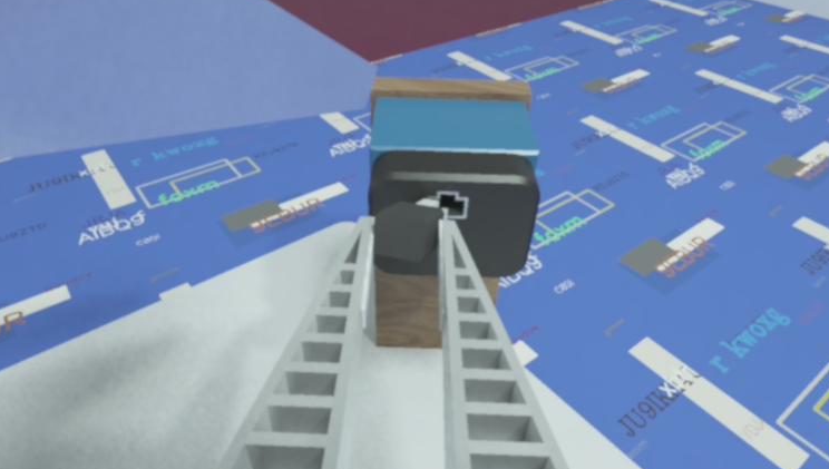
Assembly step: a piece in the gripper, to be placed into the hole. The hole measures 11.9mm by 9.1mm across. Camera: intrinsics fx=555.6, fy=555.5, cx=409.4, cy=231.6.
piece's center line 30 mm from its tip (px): [404, 233]
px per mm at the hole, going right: 2.9
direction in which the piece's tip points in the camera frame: [0.27, -0.19, 0.94]
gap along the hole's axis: 4.2 mm
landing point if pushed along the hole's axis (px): [429, 208]
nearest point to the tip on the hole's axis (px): [447, 215]
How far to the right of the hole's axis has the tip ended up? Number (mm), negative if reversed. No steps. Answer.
-5.8
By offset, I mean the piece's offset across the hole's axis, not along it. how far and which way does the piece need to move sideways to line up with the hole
5.8 mm right
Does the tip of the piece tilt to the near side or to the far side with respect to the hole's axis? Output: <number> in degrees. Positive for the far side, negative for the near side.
28.2
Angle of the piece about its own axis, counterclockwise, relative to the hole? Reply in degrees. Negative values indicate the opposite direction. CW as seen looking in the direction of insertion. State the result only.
-0.8
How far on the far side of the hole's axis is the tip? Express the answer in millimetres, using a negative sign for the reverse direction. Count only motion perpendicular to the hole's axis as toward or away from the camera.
0.1
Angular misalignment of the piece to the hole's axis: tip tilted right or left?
right
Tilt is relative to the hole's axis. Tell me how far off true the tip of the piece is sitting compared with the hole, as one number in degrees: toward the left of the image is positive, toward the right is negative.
-13.2°
